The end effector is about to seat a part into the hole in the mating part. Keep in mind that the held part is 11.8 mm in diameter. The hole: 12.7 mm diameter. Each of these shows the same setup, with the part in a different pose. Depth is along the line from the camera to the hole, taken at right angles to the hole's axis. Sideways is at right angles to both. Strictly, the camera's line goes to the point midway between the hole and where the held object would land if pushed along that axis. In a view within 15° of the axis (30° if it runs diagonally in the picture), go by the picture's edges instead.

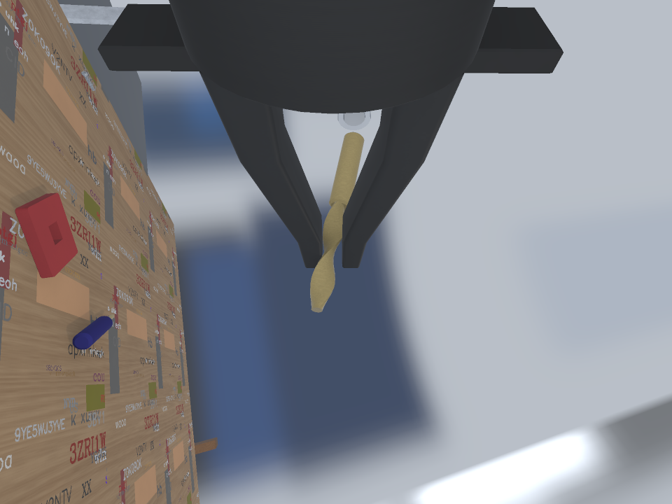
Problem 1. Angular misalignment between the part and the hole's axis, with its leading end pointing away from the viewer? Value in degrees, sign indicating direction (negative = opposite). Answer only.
-6

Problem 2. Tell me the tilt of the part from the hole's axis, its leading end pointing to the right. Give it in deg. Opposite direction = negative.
12

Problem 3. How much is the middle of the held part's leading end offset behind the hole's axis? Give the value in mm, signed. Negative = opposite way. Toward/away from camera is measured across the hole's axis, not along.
5

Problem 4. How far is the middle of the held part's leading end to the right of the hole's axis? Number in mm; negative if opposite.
0

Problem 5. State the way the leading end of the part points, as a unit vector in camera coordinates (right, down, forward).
[0.19, -0.91, 0.36]

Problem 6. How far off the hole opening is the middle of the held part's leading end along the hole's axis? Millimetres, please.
11 mm

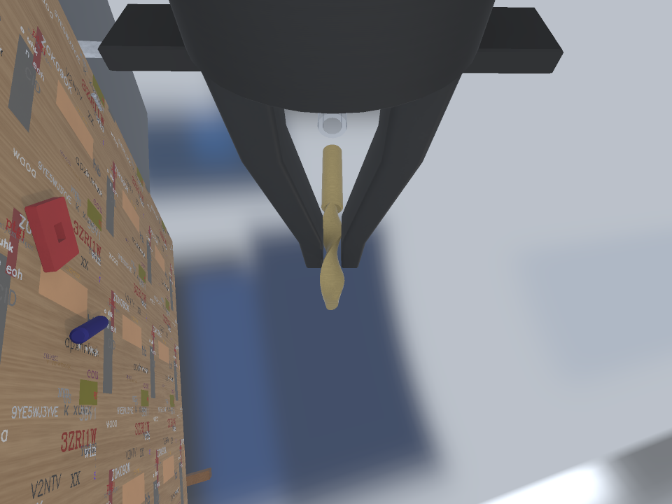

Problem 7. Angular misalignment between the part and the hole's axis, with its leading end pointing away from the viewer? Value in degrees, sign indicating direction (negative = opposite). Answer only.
0

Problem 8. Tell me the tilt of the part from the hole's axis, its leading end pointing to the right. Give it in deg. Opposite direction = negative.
0

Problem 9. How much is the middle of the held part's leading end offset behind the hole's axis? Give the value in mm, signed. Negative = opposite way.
0

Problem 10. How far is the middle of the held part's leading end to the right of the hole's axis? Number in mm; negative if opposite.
0

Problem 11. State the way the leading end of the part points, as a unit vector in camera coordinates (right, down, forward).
[-0.01, -0.85, 0.53]

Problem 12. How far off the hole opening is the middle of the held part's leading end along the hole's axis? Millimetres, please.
23 mm

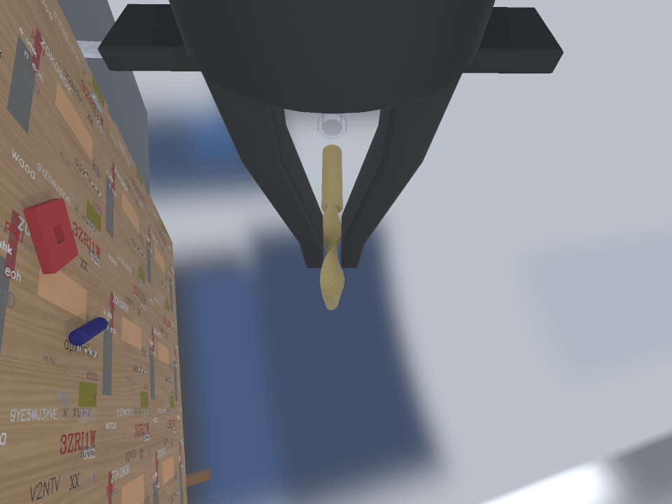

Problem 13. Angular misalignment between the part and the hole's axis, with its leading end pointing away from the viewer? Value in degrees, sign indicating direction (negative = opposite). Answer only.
0

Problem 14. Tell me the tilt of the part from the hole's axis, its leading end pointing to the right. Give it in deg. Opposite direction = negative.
0

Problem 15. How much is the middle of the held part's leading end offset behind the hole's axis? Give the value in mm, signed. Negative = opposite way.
0

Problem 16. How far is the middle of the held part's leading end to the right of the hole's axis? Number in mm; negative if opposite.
0

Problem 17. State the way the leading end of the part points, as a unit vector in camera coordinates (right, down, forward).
[-0.01, -0.85, 0.53]

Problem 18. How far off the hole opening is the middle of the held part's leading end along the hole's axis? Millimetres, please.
22 mm

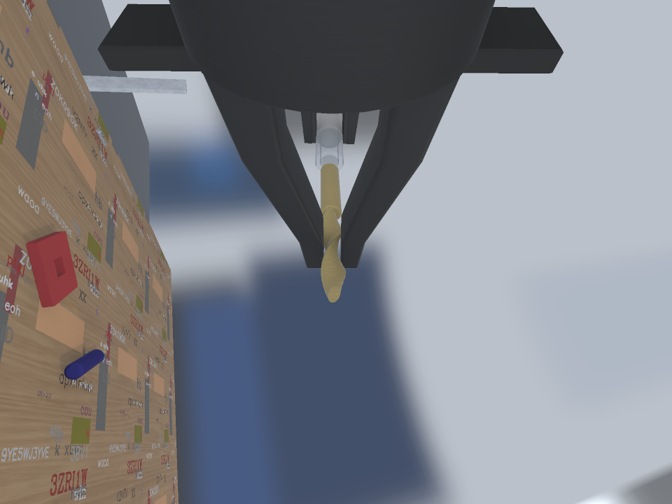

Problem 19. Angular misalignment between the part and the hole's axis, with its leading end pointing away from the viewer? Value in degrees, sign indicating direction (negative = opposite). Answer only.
9

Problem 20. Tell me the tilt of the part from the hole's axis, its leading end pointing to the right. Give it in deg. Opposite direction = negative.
-1

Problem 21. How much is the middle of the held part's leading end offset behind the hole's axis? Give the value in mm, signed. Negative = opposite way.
-1

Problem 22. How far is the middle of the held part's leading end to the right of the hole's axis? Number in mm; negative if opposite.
0

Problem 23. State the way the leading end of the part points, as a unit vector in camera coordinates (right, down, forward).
[-0.03, -0.71, 0.71]

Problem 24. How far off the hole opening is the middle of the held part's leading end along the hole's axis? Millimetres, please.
10 mm

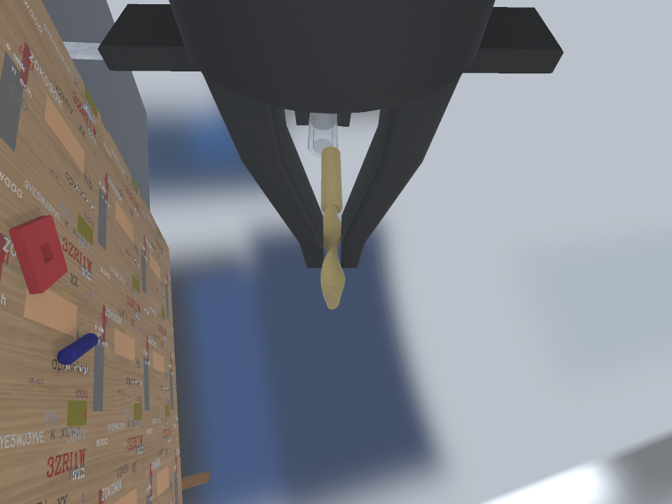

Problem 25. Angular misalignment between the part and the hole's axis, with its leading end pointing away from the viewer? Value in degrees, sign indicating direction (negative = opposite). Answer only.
1

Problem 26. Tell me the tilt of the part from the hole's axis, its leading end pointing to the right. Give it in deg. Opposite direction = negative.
-1

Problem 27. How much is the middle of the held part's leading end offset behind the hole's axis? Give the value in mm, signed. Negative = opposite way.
-3

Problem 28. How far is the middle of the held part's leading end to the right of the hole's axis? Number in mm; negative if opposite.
5

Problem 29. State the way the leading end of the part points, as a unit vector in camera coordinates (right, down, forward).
[-0.02, -0.83, 0.55]

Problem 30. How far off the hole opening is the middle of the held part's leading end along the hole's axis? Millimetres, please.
9 mm

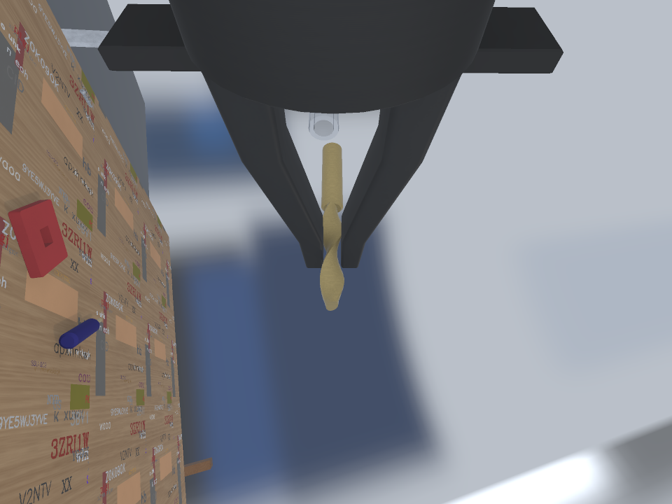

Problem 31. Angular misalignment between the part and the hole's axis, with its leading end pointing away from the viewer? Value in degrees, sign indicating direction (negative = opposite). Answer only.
0

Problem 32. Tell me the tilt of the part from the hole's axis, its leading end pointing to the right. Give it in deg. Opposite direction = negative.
0

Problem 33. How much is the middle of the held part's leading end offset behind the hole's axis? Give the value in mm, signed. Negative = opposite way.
1

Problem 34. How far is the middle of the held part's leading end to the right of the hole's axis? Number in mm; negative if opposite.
5

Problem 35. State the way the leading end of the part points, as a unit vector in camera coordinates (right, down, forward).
[0.00, -0.86, 0.51]

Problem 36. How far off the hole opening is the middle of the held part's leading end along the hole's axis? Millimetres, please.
16 mm

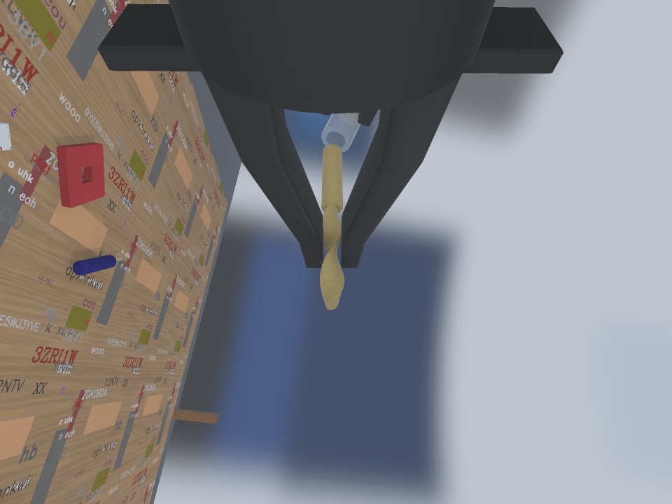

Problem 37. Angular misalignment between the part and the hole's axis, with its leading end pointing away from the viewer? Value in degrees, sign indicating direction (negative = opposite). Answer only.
9

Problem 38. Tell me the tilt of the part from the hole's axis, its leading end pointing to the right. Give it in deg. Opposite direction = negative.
-18

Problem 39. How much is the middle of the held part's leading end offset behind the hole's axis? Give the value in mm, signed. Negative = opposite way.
1

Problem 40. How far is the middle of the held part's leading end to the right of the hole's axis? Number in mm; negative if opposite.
1

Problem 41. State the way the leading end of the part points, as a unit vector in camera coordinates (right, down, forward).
[-0.01, -0.85, 0.53]

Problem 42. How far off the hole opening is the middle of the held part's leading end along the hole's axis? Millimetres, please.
8 mm

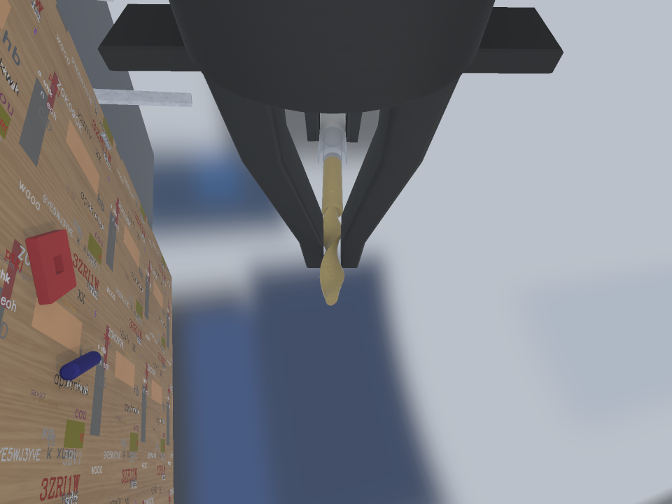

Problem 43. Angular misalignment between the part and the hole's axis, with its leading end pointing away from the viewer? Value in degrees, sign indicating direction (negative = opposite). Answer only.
2

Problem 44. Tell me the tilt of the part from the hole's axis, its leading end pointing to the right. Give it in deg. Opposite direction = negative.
0

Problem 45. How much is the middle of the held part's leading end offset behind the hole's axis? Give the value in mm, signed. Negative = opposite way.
-5

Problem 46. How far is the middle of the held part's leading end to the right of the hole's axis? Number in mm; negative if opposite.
0

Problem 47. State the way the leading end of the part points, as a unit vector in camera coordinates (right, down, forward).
[0.00, -0.76, 0.65]

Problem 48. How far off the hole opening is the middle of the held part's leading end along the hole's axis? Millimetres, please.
10 mm
